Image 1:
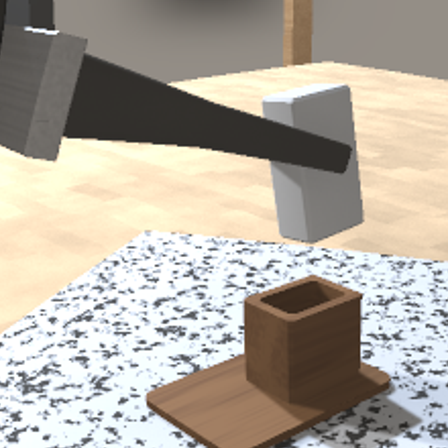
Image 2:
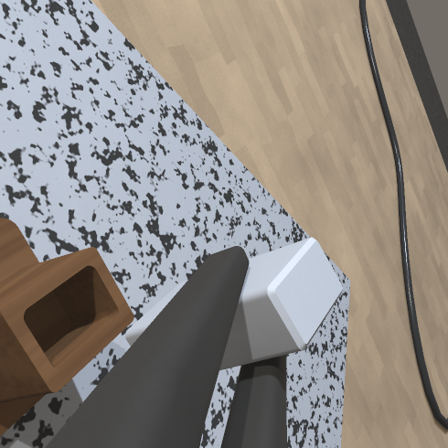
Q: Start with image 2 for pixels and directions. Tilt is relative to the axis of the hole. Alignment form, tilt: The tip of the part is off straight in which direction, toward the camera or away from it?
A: The tip is off straight by 7° away from the camera.
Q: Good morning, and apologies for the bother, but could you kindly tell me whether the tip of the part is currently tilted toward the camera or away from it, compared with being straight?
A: Away
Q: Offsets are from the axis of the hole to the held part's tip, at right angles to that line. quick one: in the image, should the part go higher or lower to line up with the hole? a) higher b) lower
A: a
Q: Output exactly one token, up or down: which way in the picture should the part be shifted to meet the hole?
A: up
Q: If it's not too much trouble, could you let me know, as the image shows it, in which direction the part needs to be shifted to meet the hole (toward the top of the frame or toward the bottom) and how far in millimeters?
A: Toward the top of the frame, 8.7 mm
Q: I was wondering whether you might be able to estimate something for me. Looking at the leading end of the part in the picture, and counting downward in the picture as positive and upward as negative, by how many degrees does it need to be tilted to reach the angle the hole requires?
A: -3°
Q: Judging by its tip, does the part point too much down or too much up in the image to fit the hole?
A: down
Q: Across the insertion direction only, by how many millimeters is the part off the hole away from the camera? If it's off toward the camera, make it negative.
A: +2.8 mm
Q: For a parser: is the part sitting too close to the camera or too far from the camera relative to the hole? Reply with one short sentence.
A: It is too far from the camera.
